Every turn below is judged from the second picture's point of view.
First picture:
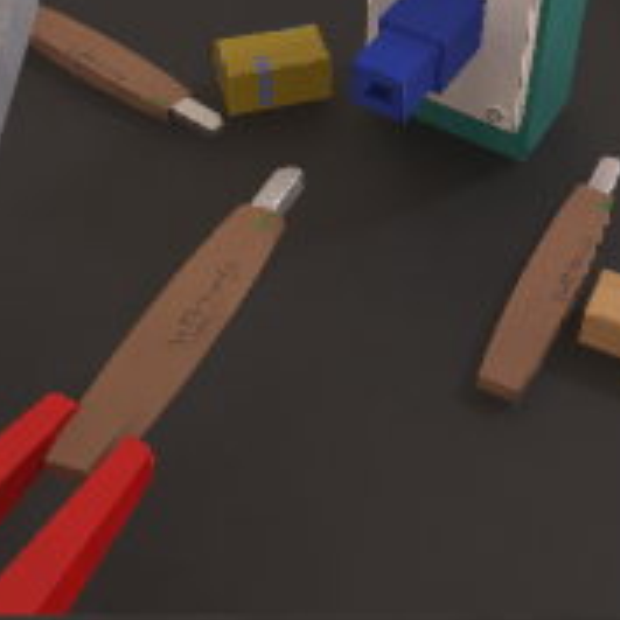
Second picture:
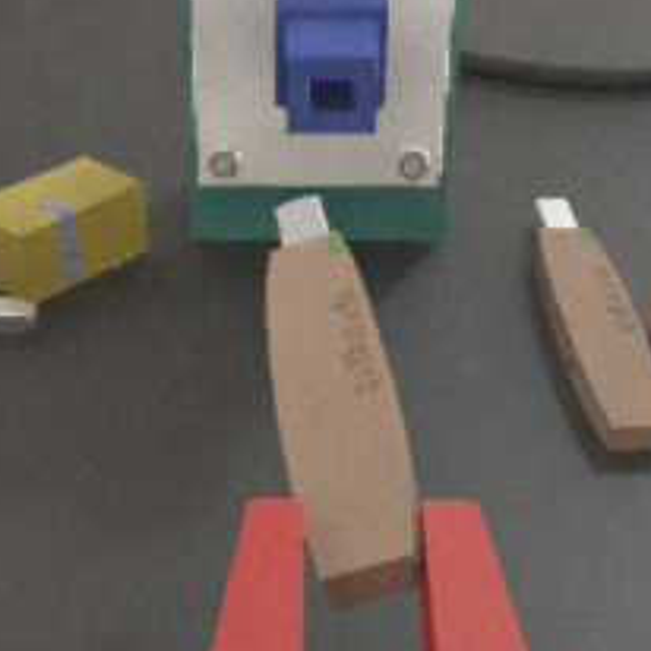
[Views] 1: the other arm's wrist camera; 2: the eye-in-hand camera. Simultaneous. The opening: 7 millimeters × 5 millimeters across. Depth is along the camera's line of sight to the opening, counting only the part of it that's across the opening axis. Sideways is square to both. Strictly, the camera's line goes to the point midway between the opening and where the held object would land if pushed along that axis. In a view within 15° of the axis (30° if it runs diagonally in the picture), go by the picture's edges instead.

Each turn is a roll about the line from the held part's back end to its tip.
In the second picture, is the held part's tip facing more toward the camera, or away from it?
Away

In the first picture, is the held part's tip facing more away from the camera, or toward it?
Away

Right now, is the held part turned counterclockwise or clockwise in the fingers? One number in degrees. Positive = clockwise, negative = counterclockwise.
-17

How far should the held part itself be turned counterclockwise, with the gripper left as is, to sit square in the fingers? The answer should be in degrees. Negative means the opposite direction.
-17
